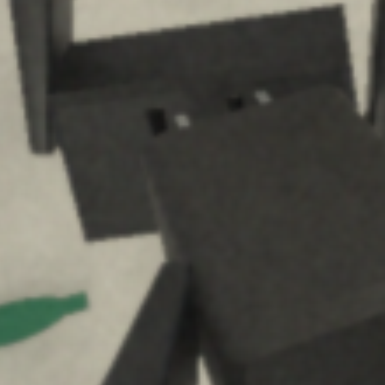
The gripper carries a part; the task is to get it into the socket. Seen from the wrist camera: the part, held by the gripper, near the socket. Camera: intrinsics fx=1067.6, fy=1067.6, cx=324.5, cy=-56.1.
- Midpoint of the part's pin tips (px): (223, 121)
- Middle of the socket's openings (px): (198, 124)
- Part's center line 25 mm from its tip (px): (268, 198)
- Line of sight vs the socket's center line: 32 deg
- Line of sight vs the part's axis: 28 deg
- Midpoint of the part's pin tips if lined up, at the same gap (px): (196, 142)
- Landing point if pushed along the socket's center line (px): (224, 103)
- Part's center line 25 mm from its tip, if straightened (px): (215, 221)

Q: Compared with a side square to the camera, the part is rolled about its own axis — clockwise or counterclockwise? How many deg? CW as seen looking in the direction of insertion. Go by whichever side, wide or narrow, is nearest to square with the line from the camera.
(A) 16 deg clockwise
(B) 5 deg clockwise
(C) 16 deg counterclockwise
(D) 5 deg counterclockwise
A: A

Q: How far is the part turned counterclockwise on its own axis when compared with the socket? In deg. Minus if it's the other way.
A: 0

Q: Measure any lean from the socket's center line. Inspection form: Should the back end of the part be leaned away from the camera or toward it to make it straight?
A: The back end should be leaned 8° away from the camera.

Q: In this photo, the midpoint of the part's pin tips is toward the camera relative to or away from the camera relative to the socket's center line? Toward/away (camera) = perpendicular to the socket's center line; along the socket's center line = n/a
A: Toward

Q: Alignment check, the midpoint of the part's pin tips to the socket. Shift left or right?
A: Left

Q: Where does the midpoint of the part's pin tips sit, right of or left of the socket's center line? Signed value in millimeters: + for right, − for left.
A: +3.8
